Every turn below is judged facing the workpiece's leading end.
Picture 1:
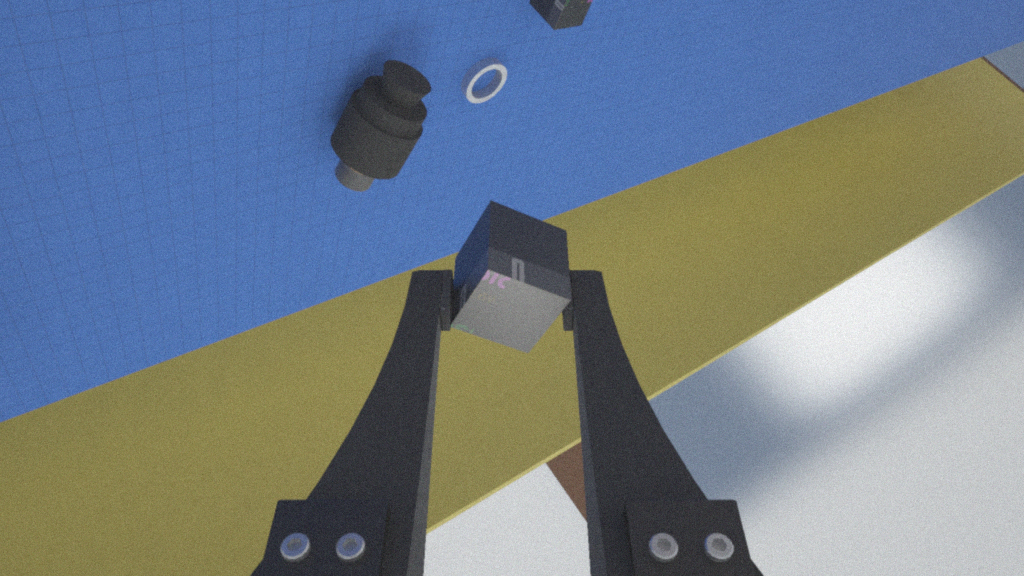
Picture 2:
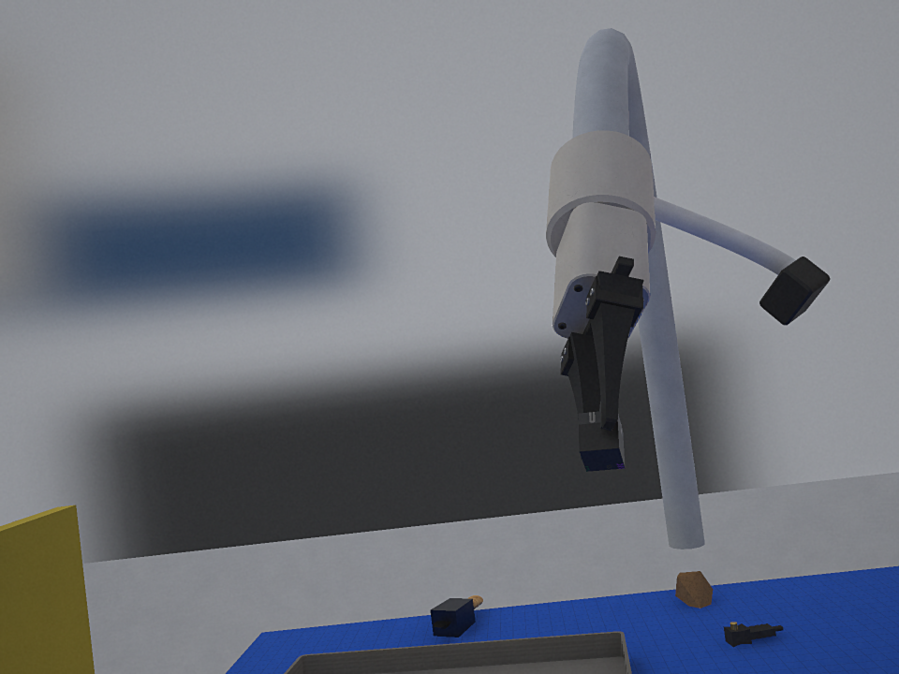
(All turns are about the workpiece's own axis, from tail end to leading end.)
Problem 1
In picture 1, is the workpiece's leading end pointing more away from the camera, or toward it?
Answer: Away
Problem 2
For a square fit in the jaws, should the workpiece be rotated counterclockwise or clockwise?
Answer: Clockwise
